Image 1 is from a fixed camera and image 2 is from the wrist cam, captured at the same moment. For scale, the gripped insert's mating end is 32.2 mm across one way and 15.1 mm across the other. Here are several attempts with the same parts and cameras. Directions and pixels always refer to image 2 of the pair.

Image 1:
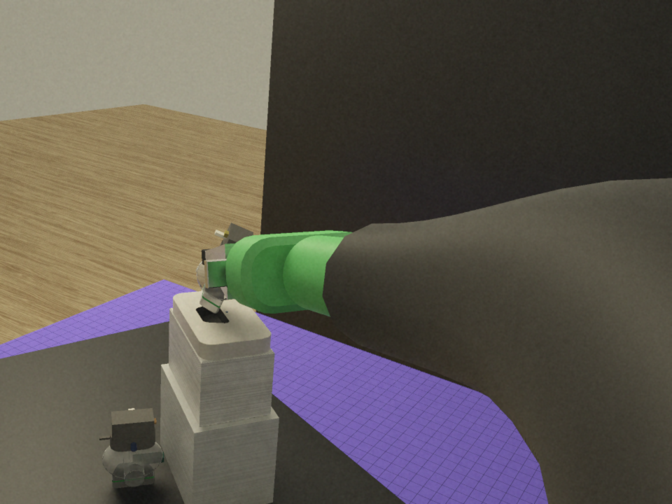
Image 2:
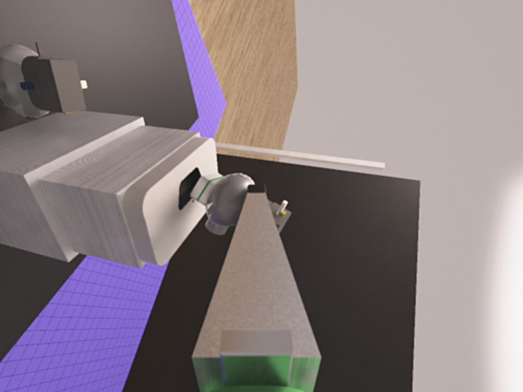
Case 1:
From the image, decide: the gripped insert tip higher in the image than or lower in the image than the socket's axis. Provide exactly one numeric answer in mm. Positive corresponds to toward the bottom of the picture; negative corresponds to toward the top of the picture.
-3.7

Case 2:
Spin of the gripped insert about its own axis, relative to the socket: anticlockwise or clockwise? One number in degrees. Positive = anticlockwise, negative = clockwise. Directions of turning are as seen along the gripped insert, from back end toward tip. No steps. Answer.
-20

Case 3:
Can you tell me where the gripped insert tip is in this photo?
(205, 183)

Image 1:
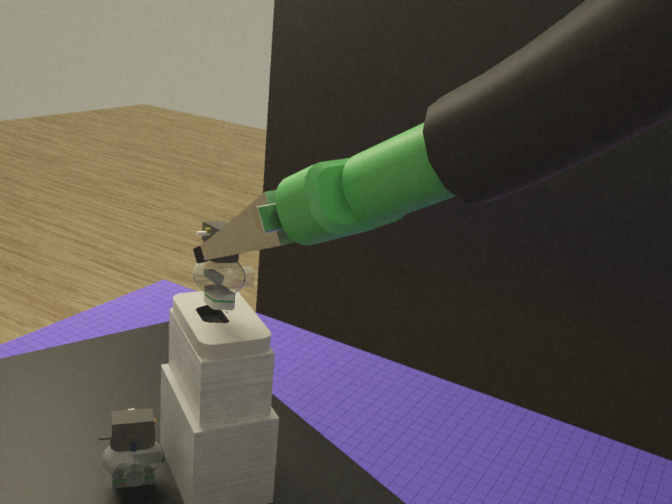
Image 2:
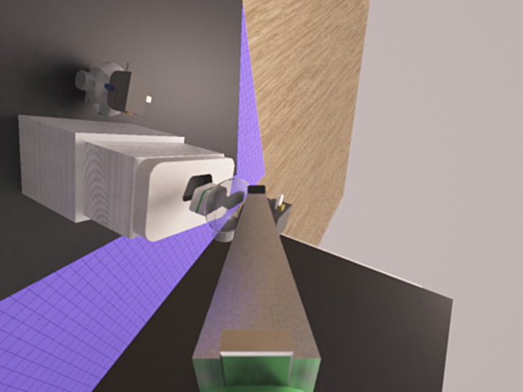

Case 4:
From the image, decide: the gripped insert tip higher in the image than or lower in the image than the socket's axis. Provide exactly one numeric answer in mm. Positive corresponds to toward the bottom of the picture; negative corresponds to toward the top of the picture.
+5.0

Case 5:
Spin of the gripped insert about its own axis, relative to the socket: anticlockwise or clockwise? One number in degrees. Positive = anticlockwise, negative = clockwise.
+3

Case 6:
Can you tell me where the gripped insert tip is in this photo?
(202, 194)

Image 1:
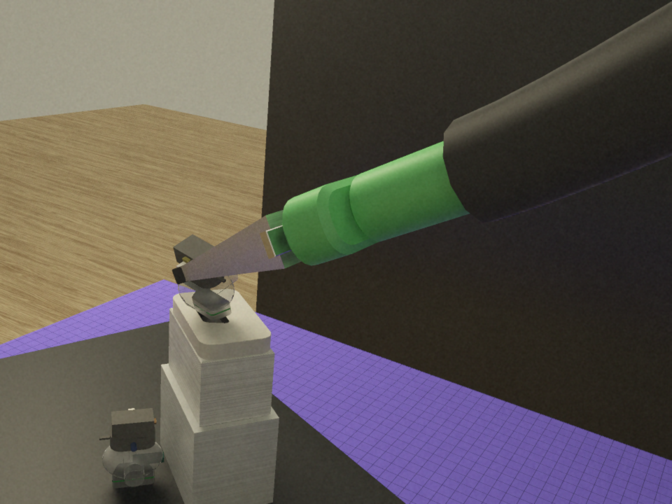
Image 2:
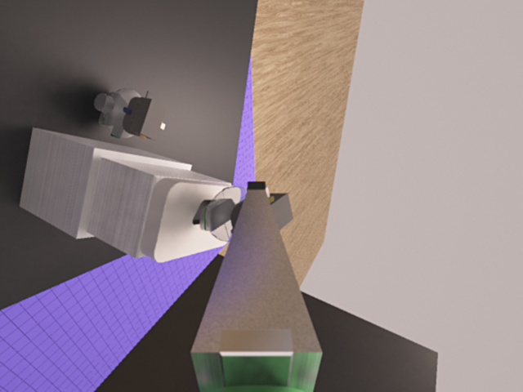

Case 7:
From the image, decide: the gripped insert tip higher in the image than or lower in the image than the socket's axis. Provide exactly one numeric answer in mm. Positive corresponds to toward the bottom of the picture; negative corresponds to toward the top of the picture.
-0.4

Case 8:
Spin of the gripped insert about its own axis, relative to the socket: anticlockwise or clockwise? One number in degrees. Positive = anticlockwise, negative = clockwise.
+24

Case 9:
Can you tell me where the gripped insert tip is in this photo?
(212, 212)
